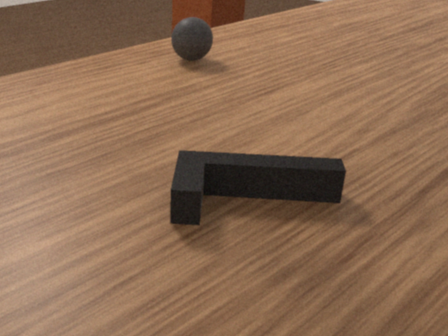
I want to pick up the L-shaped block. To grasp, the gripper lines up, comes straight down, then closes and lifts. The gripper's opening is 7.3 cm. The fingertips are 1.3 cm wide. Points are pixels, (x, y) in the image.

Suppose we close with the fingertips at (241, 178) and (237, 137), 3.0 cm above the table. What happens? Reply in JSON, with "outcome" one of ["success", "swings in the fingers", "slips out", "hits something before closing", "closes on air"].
{"outcome": "closes on air"}
